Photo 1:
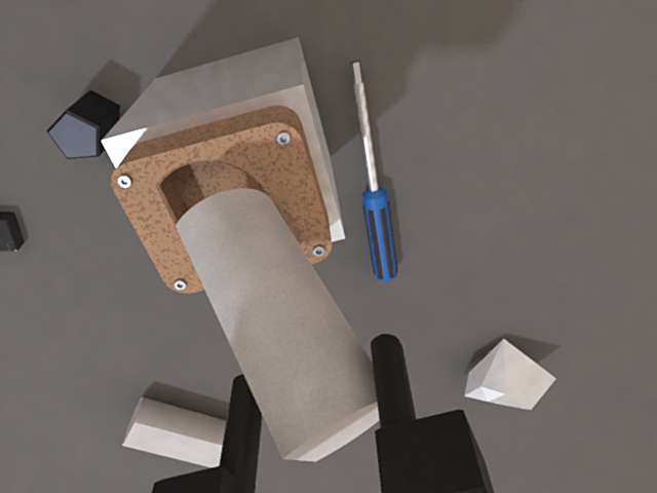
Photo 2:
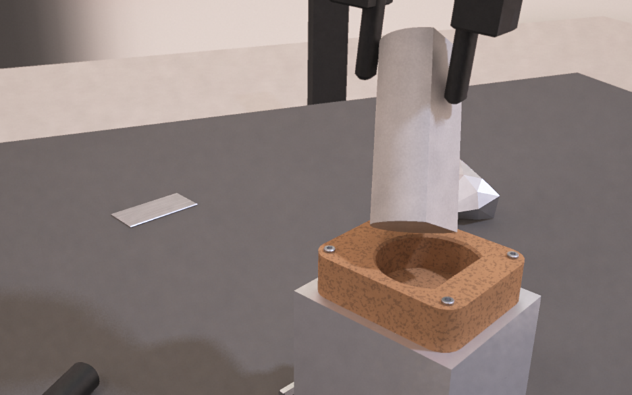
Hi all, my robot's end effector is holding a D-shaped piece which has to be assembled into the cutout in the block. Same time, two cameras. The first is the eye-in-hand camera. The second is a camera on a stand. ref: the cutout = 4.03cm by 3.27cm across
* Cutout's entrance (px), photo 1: [212, 216]
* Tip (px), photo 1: [224, 228]
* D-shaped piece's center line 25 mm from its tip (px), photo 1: [256, 289]
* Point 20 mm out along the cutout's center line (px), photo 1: [203, 249]
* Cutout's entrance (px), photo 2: [429, 259]
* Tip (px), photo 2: [417, 227]
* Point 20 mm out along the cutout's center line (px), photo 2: [433, 211]
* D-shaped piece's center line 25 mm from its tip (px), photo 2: [419, 162]
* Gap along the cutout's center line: 11.6 mm
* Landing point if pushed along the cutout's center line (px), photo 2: [415, 254]
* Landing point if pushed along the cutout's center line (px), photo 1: [228, 211]
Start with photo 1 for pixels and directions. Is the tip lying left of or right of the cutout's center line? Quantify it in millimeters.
4.8 mm right
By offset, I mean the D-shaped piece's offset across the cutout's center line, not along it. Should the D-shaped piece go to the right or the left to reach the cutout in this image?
The left
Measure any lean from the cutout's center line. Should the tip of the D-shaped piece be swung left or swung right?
It should be swung right.
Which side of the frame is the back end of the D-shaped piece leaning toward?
Right
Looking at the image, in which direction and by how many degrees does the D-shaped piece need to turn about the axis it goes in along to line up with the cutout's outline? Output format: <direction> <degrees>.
clockwise 8
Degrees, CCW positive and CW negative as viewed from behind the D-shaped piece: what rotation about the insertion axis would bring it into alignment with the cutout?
-8°
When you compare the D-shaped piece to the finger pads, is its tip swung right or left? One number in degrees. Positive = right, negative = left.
-19
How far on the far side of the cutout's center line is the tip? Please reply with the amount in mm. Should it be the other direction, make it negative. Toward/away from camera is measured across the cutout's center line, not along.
-3.7
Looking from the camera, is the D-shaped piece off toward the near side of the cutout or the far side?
Near side
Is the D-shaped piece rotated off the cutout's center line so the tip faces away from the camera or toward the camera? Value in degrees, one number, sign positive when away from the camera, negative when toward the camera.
-14
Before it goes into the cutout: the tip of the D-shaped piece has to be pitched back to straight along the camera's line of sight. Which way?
Away from the lens
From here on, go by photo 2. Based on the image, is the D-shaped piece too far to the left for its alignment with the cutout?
Yes
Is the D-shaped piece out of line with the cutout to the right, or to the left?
left
